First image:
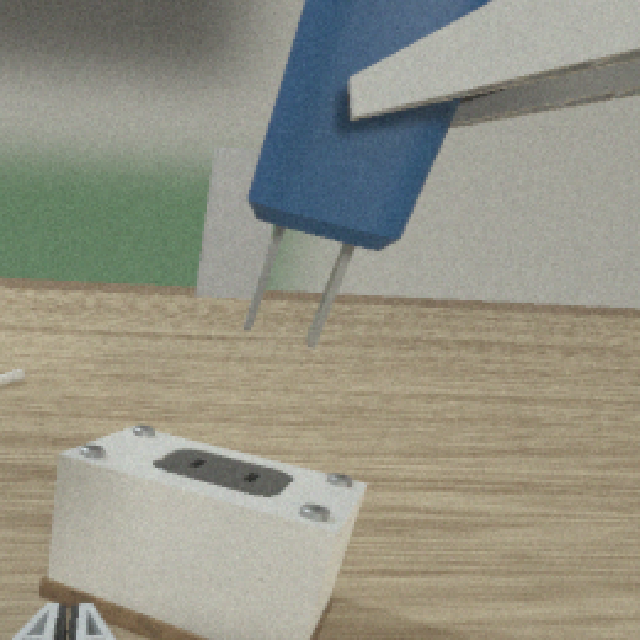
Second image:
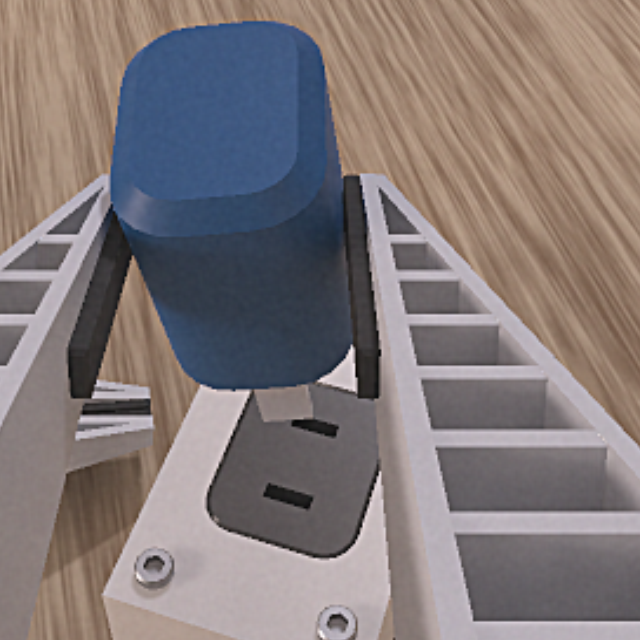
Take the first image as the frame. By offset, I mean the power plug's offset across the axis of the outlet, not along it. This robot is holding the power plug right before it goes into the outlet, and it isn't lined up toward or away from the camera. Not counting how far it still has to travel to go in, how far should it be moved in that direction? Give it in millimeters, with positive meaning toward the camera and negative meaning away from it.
-1.5 mm

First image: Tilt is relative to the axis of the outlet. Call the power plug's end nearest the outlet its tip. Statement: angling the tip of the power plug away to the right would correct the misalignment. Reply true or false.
true

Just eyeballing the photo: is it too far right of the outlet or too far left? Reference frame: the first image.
It's too far right.

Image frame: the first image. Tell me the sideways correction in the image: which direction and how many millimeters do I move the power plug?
Left, 4.8 mm

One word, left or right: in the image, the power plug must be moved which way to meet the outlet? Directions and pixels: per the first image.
left

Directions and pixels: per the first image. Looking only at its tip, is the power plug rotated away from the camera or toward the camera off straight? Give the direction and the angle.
Away from the camera, 7°
